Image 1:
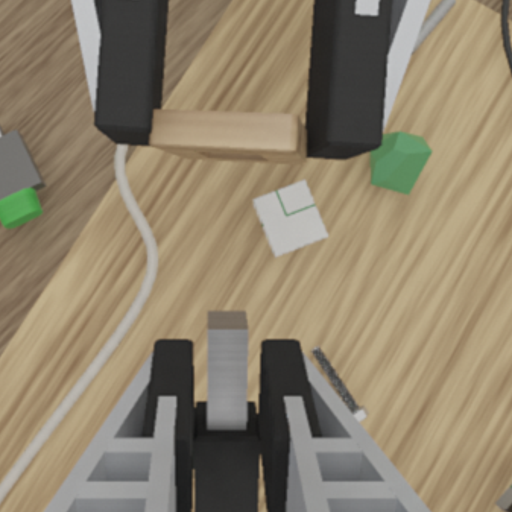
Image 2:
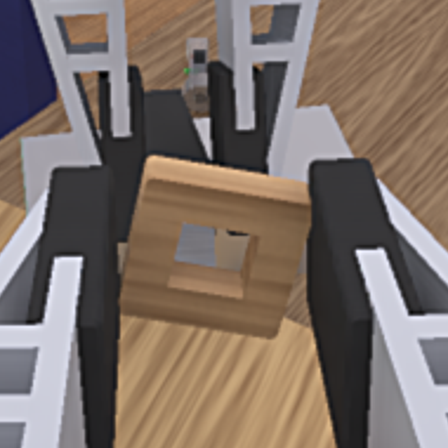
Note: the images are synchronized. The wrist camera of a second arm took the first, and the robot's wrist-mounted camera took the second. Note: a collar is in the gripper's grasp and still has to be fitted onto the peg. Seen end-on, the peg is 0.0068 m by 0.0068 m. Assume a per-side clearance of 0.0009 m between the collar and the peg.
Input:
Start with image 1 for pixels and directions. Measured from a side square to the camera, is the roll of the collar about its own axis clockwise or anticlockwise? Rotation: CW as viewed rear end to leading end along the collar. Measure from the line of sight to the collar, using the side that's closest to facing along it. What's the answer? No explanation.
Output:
Clockwise
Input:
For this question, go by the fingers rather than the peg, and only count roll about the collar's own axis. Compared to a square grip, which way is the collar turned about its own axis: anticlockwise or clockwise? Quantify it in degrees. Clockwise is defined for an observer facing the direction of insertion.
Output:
13° clockwise
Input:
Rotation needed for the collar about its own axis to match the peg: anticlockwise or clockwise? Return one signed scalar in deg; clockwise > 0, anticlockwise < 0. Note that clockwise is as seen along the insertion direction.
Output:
-13
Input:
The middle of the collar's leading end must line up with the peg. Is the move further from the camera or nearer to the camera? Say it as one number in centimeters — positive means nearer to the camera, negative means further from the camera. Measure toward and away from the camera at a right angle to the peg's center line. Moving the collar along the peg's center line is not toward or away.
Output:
-1.2
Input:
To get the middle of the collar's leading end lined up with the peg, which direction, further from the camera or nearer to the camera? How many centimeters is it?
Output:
1.2 cm further
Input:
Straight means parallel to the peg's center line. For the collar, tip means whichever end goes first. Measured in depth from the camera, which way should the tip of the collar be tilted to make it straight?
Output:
Away from the camera
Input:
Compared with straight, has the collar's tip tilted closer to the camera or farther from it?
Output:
Closer to the camera.
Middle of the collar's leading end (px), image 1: (232, 156)
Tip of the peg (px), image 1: (227, 320)
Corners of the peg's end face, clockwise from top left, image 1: (207, 310), (246, 310), (248, 329), (207, 329)
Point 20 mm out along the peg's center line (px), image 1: (228, 207)
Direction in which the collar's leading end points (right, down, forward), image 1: [-0.07, 1.00, 0.01]
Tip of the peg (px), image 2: (191, 246)
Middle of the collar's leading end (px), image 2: (211, 235)
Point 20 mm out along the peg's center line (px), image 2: (206, 301)
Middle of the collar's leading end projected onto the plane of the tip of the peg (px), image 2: (187, 162)
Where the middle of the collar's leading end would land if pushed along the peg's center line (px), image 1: (230, 358)
